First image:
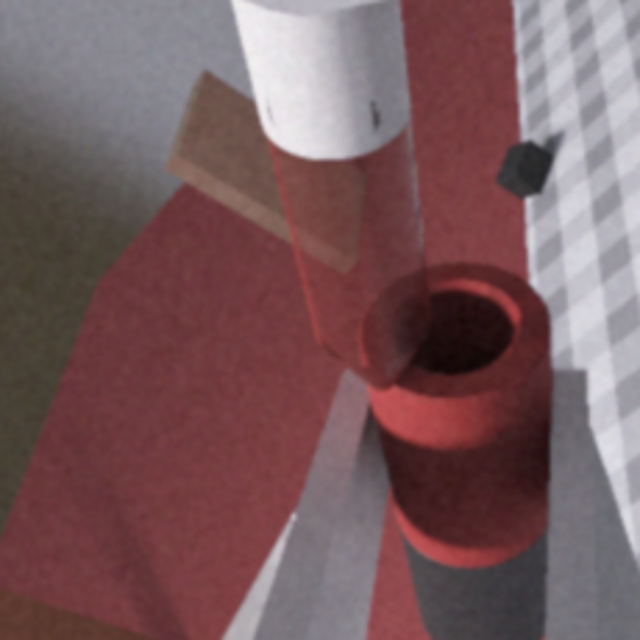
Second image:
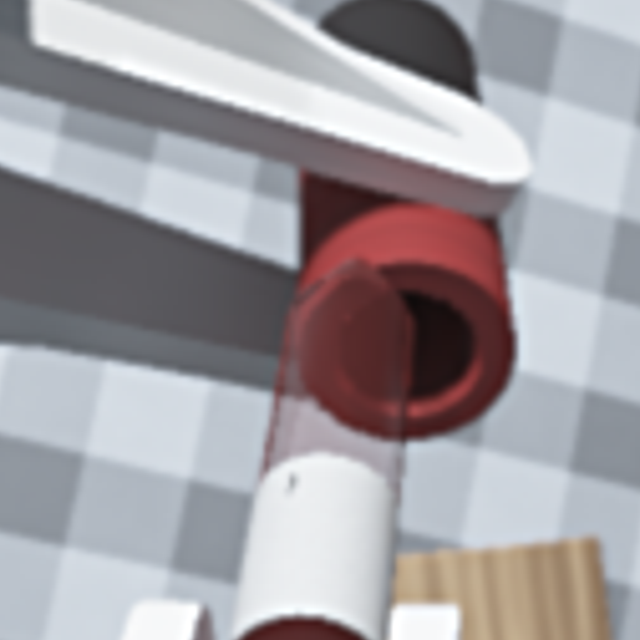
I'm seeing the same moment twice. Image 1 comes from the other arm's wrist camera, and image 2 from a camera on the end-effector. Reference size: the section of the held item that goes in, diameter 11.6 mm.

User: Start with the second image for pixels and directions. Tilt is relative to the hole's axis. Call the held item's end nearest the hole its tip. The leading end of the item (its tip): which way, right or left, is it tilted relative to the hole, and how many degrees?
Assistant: Right, 5°

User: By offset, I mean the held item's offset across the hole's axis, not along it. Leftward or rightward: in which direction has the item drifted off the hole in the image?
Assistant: Leftward

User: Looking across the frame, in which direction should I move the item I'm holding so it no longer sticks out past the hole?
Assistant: To the right.

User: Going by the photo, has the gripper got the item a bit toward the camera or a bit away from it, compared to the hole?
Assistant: A bit toward the camera, 10.1 mm.
